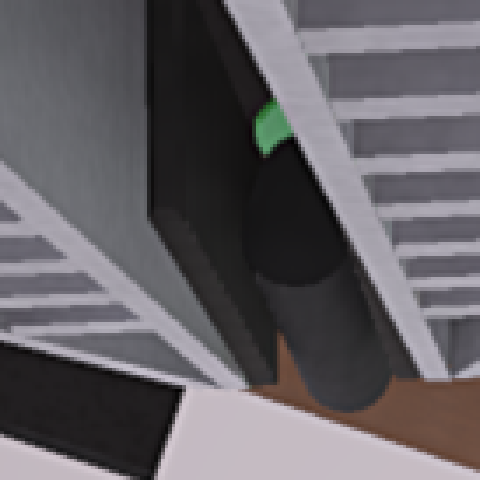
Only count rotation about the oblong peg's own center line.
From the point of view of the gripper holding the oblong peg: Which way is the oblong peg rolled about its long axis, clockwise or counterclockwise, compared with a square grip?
clockwise
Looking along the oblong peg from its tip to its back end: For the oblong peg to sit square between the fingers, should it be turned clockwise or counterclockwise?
clockwise
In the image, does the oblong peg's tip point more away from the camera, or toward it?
away
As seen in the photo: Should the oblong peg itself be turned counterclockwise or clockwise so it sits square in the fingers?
counterclockwise
